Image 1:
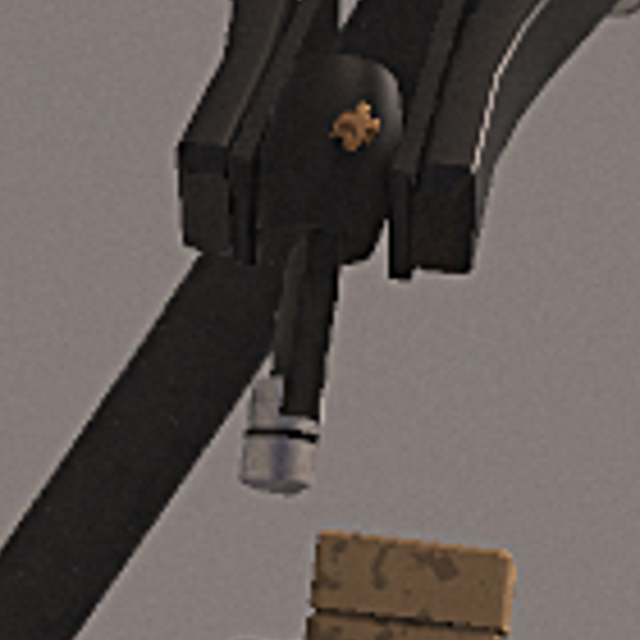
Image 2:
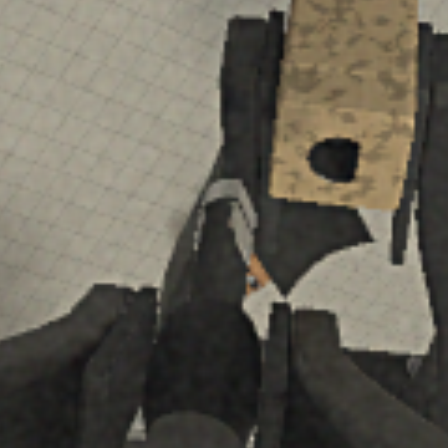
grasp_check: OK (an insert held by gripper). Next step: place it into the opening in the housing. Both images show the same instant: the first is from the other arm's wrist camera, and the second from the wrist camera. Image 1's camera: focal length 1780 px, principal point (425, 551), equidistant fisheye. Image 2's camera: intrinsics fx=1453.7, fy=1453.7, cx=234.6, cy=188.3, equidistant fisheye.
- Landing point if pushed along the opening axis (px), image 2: (236, 180)
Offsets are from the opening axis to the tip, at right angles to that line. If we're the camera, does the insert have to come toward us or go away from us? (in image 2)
toward us
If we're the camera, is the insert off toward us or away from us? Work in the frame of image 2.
away from us
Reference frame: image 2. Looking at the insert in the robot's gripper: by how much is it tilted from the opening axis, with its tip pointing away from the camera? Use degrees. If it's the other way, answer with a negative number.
5
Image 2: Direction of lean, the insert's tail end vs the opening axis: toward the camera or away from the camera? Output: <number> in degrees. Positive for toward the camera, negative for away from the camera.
5
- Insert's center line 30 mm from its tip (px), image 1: (334, 129)
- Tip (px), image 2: (232, 200)
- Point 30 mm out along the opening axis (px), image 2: (319, 382)
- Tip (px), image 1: (279, 486)
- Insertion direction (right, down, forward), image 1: [-0.12, 0.99, -0.08]
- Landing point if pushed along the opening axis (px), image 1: (274, 526)
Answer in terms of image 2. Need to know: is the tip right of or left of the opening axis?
Left
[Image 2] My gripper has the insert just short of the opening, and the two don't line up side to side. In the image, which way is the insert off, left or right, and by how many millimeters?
Left, 11.0 mm
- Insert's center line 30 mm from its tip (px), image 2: (199, 407)
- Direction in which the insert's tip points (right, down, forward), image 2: [0.10, -0.65, 0.75]
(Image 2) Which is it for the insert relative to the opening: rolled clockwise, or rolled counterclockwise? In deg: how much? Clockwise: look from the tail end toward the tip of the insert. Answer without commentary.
Counterclockwise, 23 deg
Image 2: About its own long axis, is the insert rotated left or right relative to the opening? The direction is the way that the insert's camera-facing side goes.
Left
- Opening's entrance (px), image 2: (339, 160)
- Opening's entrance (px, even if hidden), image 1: (421, 548)
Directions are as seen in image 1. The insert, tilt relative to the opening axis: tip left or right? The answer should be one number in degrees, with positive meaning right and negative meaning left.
-1
